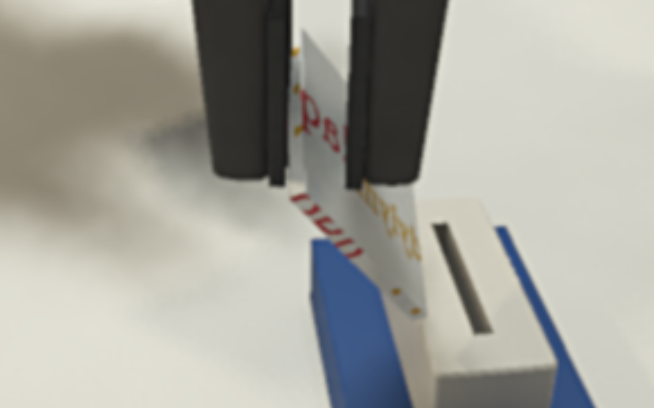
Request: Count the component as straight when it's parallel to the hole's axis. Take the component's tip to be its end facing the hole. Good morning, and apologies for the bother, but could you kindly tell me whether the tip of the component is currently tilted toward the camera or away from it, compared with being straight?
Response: Away

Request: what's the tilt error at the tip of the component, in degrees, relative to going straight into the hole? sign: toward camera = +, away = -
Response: -27°

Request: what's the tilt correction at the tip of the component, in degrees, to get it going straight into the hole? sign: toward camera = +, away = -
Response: +27°

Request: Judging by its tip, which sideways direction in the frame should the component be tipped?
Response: Left

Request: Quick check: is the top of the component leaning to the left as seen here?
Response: Yes.

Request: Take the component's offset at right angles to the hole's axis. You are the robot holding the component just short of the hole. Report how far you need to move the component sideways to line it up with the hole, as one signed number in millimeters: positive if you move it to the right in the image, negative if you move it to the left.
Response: +6.9 mm

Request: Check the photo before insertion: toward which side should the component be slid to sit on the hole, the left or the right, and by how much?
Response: The right, 6.9 mm

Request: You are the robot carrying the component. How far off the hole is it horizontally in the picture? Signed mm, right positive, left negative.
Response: -6.9 mm

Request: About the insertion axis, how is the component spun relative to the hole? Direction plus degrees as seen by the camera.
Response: CW 11°

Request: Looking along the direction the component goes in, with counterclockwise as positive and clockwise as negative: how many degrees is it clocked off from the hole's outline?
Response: -11°

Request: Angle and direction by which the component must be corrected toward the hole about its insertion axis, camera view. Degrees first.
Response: 11° counterclockwise

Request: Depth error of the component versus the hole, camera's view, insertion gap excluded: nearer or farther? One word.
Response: nearer

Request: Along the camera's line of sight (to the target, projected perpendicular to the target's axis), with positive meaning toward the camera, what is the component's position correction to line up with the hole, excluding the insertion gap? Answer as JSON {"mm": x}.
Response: {"mm": -4.1}

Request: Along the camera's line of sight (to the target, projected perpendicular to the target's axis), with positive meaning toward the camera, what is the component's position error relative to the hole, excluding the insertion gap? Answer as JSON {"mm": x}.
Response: {"mm": 4.1}
